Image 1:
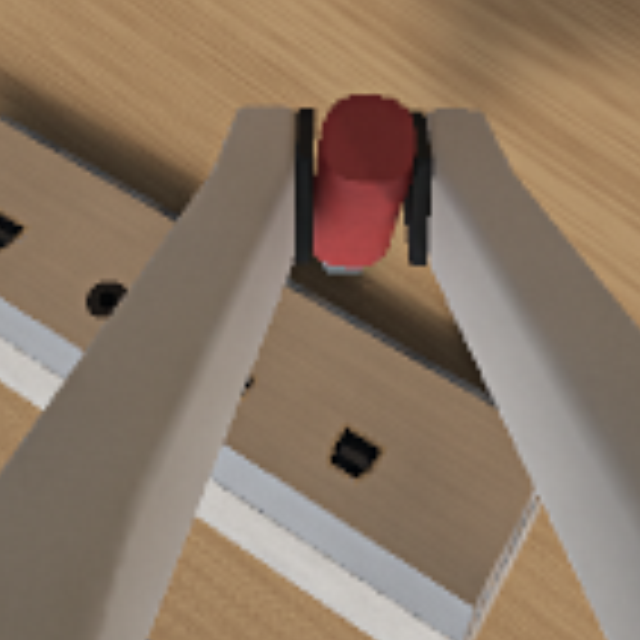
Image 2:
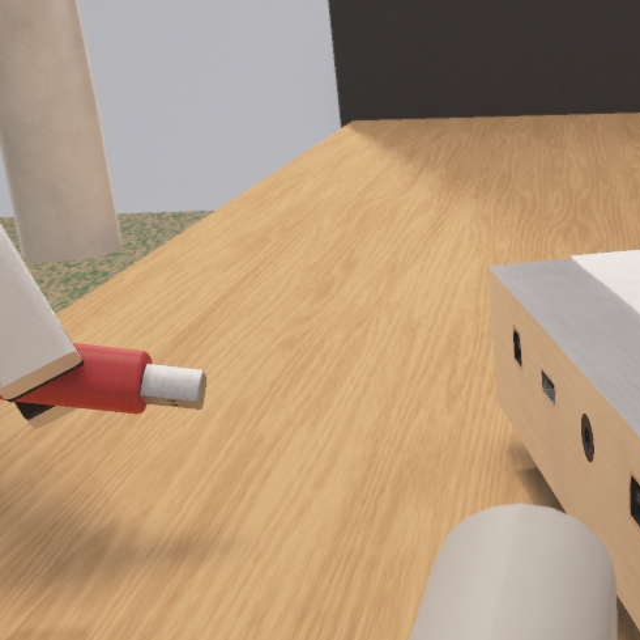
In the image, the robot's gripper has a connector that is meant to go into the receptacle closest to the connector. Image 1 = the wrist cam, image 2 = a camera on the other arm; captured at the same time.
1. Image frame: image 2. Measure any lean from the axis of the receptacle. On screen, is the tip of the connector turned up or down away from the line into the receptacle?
down

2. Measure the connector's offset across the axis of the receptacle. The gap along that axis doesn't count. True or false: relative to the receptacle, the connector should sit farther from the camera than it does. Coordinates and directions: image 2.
True

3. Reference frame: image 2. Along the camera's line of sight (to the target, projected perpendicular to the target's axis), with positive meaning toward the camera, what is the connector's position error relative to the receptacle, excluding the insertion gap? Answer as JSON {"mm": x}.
{"mm": 5}

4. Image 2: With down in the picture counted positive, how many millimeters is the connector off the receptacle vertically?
2 mm

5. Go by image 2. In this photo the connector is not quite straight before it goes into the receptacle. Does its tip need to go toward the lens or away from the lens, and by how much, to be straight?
Away from the lens, 6°

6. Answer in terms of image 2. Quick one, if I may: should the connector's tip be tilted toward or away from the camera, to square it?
Away

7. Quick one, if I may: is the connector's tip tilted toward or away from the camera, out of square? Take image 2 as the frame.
Toward
